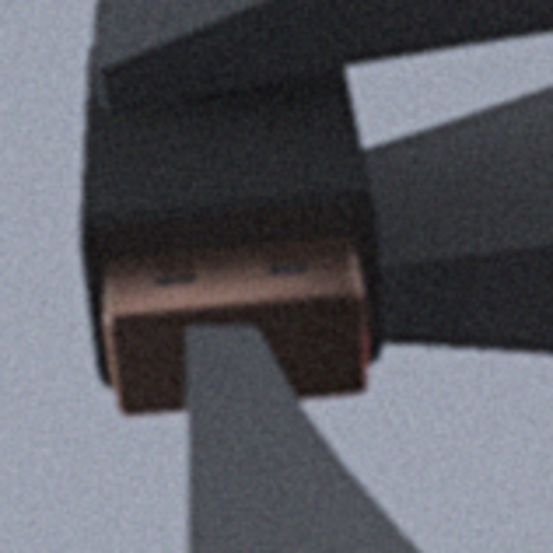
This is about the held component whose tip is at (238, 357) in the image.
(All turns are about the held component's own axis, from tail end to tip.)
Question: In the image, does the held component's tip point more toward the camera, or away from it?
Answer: toward
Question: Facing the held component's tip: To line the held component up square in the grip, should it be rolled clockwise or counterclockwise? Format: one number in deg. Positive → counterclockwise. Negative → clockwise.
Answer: 8.7
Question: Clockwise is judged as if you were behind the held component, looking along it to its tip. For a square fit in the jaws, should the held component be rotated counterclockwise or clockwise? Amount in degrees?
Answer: clockwise, 8.7°
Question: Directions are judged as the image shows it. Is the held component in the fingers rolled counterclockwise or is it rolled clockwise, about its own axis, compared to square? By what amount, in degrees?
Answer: clockwise, 8.7°
